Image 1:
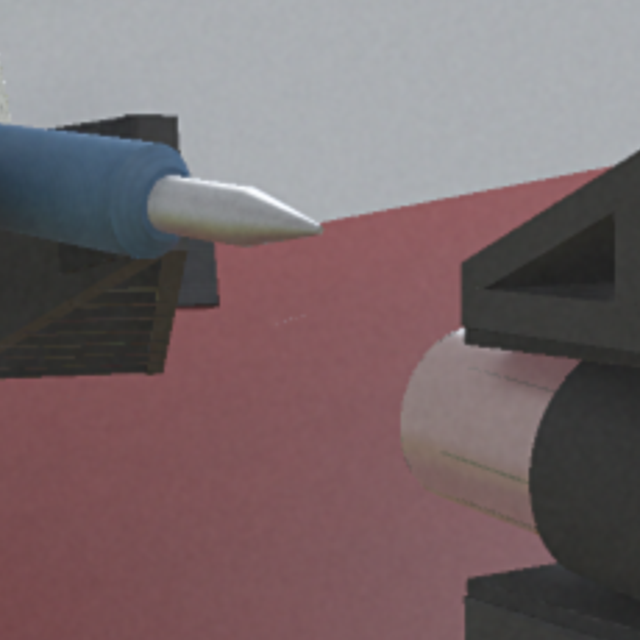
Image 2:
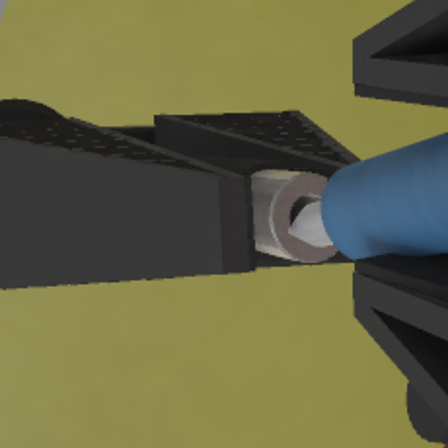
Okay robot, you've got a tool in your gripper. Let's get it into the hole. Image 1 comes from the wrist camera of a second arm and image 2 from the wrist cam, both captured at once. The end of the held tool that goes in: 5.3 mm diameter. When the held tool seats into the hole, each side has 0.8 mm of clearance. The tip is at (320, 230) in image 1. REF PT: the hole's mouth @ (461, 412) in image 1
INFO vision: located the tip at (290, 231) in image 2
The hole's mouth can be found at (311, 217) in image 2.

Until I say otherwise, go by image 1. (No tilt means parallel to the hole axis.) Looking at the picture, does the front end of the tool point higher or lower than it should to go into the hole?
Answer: higher

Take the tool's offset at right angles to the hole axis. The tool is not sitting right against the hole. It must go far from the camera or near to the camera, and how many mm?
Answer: Far from the camera, by 2.9 mm.

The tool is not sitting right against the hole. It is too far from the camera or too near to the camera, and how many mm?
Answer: Too near to the camera, by 2.9 mm.

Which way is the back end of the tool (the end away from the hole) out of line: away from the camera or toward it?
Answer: Toward it

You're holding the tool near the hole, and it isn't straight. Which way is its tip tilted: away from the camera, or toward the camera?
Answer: away
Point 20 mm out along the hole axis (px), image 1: (289, 357)
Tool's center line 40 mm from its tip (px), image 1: (14, 178)
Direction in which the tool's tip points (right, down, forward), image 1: [0.62, 0.09, -0.78]
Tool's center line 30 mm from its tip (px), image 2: (413, 201)
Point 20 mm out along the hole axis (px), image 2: (384, 230)
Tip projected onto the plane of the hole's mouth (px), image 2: (238, 220)
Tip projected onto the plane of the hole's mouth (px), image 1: (469, 260)

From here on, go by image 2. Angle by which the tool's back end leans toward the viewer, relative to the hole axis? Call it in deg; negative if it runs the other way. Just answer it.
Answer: +3

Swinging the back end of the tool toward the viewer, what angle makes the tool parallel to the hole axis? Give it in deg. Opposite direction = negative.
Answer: -3
